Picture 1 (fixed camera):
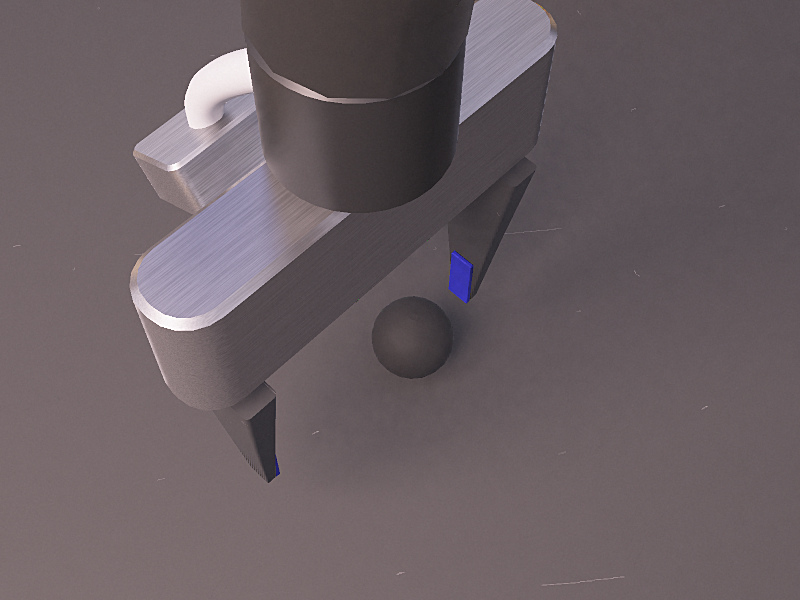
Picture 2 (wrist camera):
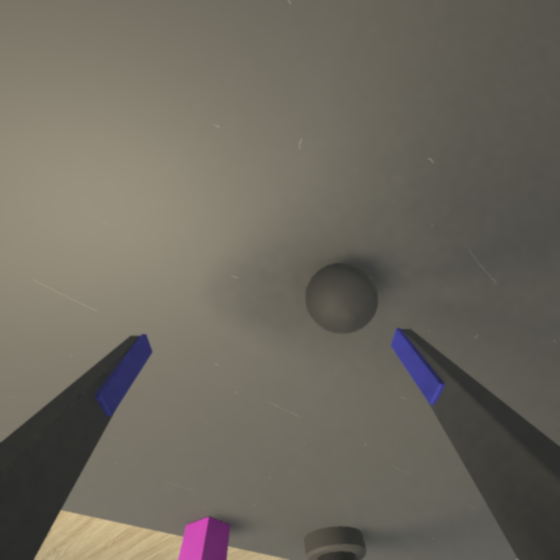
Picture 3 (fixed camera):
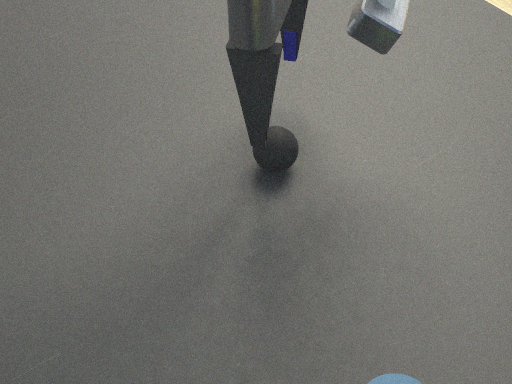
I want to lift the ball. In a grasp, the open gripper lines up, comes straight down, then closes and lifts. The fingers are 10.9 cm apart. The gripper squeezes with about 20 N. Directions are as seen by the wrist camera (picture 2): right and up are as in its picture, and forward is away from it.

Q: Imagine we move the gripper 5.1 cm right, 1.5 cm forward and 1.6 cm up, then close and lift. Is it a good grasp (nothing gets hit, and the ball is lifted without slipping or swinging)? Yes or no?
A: Yes

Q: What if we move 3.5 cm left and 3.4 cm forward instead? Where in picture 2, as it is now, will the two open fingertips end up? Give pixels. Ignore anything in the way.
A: (125, 325) and (307, 321)

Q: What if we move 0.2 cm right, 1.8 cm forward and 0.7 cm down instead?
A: (173, 345) and (378, 340)
